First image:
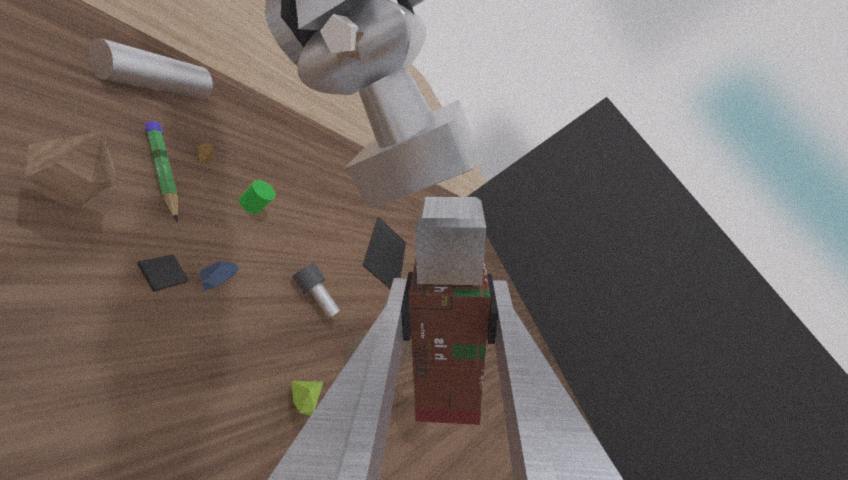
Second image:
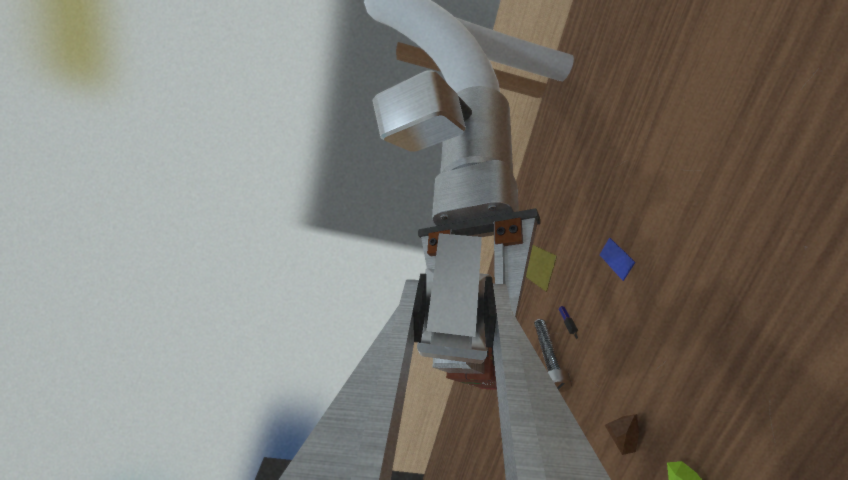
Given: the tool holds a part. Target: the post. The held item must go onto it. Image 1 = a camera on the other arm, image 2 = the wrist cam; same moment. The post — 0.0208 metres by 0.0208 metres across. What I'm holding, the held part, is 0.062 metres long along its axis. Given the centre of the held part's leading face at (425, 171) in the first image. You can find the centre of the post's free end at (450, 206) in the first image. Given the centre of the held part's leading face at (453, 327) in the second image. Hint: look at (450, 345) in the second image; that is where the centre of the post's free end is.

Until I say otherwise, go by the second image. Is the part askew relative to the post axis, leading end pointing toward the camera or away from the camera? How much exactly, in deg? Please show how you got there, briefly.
Leading end at (453, 327)
50 mm back along its center line: (455, 293)
If it were straight, that would be at (400, 295)
The difference has a component of 42.1 px toward the camera
At about 2.4 px/mm, that's 42.1 / 2.4 = 17.5 mm
Its tail end leans asin(17.5 / 50) = 20° that way, so its leading end points away from the camera
Answer: away, 20°

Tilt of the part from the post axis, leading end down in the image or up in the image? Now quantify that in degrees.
down, 10°

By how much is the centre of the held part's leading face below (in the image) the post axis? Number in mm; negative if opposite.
-8.4

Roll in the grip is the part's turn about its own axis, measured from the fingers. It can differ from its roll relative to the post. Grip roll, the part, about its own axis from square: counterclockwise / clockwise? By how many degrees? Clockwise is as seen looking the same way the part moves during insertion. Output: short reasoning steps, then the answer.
Across its leading end, its midline runs from (422, 323) to (485, 331)
Square in the fingers, that would run from (422, 325) to (485, 329)
So it's rolled about 3° clockwise
Answer: clockwise, 3°

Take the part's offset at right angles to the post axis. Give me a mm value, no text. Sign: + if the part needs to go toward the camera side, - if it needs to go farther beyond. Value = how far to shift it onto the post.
-3.9

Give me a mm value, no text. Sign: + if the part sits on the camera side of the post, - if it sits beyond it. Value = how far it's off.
3.9

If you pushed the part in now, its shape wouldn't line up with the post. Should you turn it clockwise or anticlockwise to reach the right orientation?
Turn it anticlockwise.
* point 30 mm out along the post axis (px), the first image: (452, 106)
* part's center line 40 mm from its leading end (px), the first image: (355, 20)
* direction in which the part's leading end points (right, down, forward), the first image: [0.41, 0.81, 0.41]
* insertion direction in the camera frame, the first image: [0.02, 0.88, 0.47]
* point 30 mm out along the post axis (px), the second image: (423, 332)
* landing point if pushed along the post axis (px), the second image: (464, 333)
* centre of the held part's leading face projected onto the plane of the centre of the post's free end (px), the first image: (426, 214)

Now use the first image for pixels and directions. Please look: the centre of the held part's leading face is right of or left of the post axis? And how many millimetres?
left, 7.5 mm

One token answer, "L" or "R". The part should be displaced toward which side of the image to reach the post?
R
